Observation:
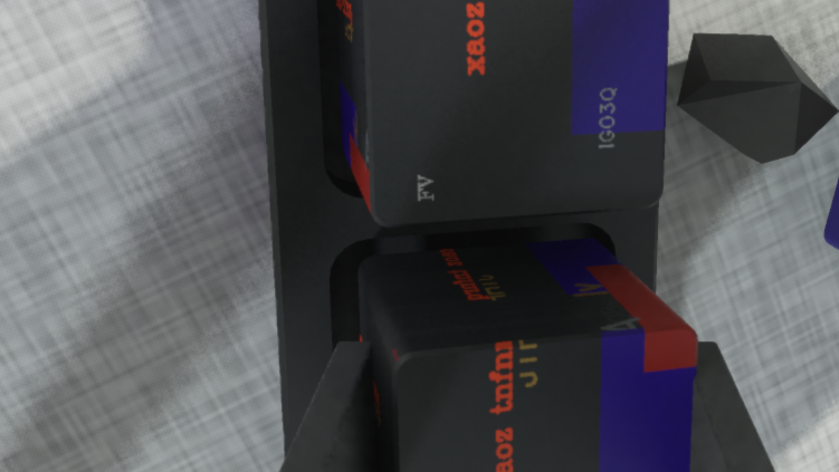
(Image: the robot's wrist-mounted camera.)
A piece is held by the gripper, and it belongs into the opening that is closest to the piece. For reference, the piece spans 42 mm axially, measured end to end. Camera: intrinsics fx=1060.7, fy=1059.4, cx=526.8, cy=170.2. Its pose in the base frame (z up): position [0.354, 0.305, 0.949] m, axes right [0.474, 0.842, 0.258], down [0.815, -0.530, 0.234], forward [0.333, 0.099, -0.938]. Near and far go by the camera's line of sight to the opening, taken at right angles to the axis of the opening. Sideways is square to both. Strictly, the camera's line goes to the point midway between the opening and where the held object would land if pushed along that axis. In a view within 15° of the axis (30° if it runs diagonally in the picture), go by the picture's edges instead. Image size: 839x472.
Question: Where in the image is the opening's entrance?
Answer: (478, 367)
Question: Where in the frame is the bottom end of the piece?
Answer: (484, 361)
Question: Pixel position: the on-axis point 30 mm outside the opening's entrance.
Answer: (521, 448)
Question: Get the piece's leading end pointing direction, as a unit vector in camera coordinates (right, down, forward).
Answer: [-0.26, -0.23, 0.94]
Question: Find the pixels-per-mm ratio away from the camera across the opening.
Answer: 5.1
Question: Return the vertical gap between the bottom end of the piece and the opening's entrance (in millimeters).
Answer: 2 mm
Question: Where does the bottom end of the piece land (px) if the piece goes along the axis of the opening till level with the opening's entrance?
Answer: (481, 356)
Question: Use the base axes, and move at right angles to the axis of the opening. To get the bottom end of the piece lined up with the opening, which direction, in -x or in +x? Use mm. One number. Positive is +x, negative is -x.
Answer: 1
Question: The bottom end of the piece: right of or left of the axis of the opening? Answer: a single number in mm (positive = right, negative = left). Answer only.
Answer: 1
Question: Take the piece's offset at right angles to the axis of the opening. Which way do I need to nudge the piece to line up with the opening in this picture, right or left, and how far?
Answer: Left, 1 mm
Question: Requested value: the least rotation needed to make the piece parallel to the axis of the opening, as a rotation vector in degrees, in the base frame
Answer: [0, 0, 0]
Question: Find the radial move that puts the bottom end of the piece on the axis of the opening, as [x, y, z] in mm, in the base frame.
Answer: [1.3, -1.5, 0.0]
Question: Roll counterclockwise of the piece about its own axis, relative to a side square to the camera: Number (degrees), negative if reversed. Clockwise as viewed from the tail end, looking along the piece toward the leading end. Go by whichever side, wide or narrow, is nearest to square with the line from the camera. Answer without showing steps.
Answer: -26
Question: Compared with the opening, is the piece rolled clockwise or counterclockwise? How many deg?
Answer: 0°
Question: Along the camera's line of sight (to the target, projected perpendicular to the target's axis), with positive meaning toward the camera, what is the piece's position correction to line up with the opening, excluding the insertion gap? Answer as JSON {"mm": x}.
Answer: {"mm": -1}
